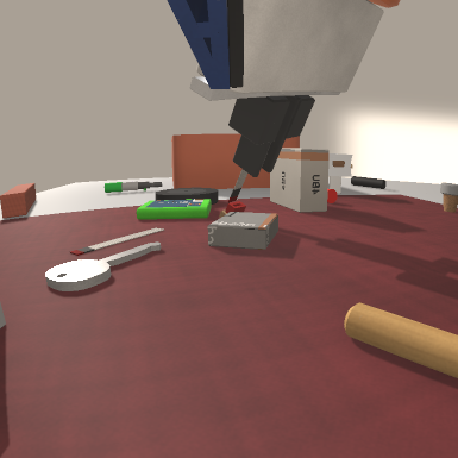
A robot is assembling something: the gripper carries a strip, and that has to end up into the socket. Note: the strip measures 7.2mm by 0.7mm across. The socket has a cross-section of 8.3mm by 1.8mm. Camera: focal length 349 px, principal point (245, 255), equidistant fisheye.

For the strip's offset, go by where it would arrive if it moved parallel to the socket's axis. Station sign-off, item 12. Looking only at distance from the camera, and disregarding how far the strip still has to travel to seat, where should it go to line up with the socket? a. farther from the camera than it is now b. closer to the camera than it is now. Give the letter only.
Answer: a
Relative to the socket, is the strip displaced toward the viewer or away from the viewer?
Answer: Toward the viewer
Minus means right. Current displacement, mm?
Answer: 4.1 mm
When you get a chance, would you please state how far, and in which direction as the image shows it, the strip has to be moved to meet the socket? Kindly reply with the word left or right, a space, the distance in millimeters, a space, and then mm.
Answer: right 4.1 mm
